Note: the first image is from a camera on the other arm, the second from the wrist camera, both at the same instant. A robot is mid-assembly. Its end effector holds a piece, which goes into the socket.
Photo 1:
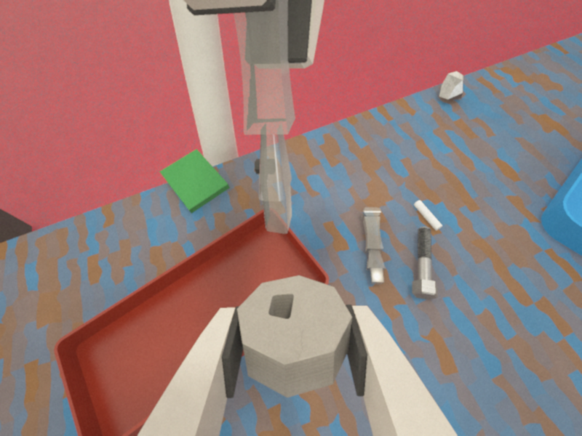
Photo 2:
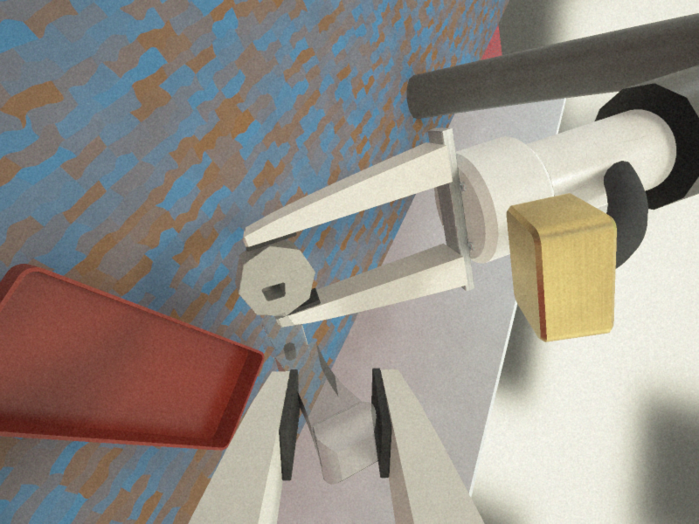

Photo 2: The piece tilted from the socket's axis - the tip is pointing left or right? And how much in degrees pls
3.7° left
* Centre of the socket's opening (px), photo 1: (281, 305)
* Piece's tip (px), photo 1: (279, 223)
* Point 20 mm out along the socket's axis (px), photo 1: (277, 258)
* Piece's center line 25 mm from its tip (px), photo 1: (273, 148)
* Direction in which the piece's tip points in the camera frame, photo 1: [0.04, 0.84, 0.53]
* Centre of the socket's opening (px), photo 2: (274, 292)
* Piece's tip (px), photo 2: (274, 323)
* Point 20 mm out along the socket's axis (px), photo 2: (283, 309)
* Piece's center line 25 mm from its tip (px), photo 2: (293, 352)
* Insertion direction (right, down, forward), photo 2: [-0.39, -0.32, 0.87]
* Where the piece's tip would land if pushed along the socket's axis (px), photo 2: (262, 296)
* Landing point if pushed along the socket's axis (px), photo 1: (283, 292)
